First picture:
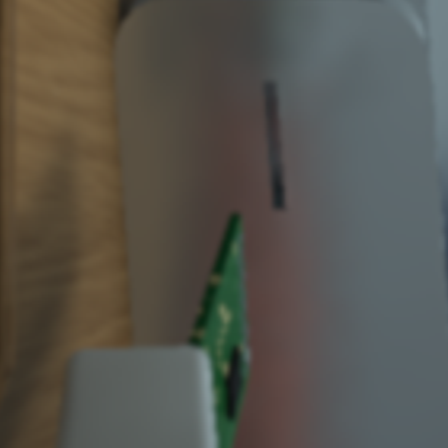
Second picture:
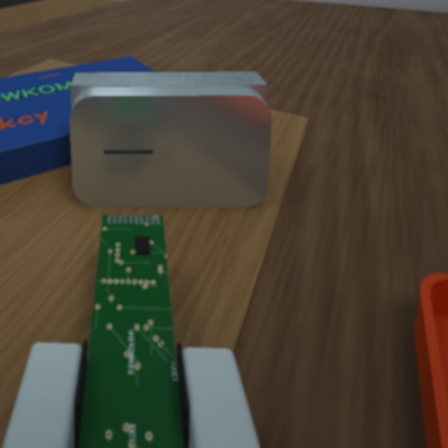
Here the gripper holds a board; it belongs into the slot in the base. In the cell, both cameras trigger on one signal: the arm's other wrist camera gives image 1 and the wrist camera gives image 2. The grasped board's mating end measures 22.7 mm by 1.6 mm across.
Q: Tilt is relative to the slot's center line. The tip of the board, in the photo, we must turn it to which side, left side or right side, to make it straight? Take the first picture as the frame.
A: left
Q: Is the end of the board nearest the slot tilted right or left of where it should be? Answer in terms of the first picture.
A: right
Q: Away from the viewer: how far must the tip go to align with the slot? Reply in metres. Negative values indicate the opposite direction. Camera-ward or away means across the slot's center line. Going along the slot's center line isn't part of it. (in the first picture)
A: -0.0026
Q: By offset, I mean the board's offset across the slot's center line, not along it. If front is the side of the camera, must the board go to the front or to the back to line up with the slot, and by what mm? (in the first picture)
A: To the front, 2.6 mm.
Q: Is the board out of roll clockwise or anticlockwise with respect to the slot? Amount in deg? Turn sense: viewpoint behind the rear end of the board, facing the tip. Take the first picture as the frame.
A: Clockwise, 1 degree
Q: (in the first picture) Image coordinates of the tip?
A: (240, 290)
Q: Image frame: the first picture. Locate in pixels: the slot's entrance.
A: (274, 145)
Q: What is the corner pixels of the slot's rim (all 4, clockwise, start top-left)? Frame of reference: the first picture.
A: (263, 81), (276, 81), (285, 210), (272, 209)
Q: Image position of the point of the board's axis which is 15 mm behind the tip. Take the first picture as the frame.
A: (219, 365)
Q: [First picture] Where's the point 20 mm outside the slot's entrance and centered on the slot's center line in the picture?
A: (267, 209)
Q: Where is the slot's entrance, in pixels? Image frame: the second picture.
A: (128, 152)
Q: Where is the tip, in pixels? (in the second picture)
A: (132, 216)
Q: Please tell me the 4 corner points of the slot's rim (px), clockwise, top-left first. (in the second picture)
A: (103, 150), (153, 150), (153, 154), (103, 154)
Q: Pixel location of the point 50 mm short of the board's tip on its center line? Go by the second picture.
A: (131, 383)
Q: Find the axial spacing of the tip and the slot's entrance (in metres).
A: 0.0371 m
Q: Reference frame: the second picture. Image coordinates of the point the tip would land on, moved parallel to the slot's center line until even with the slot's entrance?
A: (132, 158)
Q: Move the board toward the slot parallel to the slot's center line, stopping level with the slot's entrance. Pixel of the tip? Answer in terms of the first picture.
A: (259, 156)
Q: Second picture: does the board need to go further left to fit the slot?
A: yes
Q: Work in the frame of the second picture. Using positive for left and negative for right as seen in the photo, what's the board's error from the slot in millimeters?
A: -2.2 mm
